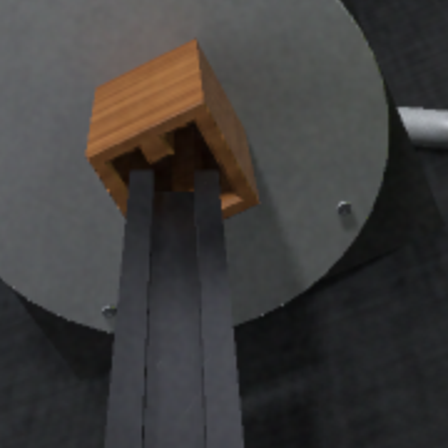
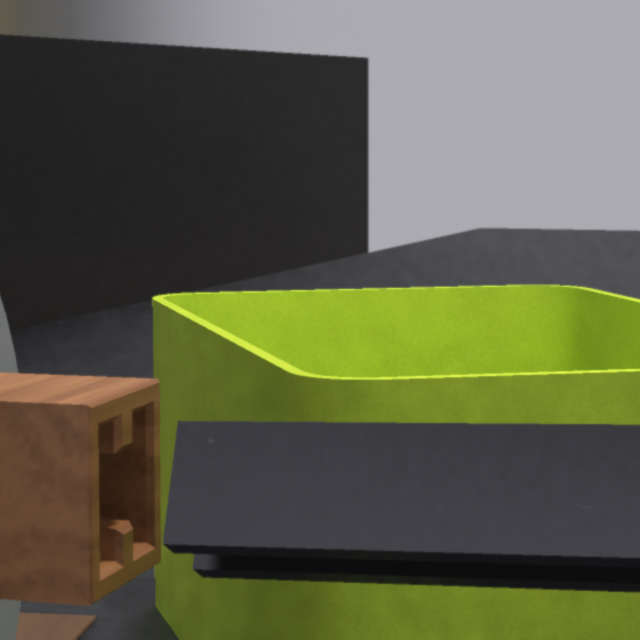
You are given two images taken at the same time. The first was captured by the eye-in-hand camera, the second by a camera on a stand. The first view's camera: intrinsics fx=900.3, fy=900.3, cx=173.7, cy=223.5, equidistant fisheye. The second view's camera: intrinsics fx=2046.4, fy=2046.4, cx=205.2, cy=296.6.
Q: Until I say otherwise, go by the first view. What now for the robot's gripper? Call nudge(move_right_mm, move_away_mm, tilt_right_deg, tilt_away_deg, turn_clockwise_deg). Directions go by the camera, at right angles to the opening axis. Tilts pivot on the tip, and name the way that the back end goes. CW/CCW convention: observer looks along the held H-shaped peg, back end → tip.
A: nudge(0.2, -1.3, 1, 2, -27)
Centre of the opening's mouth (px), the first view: [174, 181]
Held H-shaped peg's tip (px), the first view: [174, 209]
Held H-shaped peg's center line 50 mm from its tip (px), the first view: [174, 372]
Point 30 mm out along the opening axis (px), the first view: [177, 263]
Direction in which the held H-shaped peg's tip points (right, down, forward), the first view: [0.00, -0.49, 0.87]
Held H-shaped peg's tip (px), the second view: [190, 500]
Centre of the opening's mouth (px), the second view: [127, 488]
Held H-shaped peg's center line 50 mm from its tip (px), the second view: [567, 508]
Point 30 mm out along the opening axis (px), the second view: [343, 500]
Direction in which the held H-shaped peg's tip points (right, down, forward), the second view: [-0.94, 0.01, 0.33]
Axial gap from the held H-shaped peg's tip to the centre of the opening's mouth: 9.2 mm
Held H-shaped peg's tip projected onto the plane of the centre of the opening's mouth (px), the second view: [125, 496]
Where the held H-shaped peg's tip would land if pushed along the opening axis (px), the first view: [173, 186]
